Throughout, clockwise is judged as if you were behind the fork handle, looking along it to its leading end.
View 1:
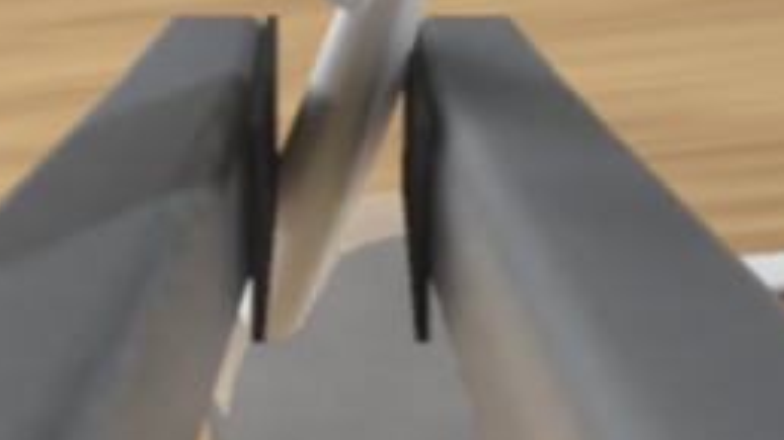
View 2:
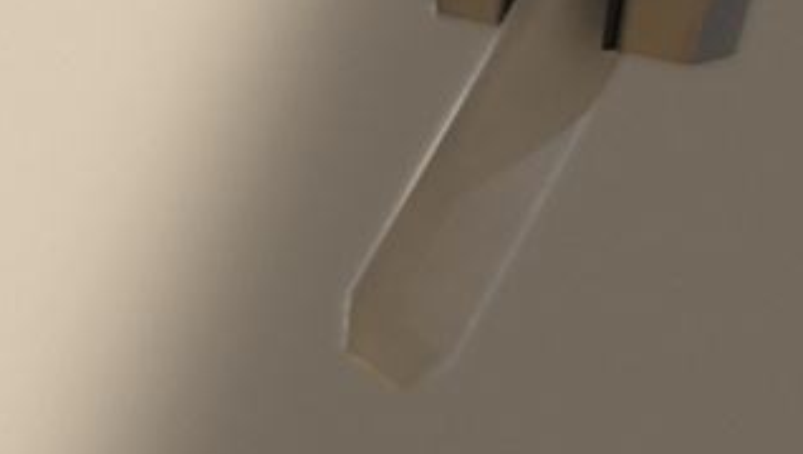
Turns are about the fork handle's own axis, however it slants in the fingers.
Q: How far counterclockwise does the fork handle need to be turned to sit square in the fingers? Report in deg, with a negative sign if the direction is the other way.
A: +27.6
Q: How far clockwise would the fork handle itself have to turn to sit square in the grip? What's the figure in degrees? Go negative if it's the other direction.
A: -27.6
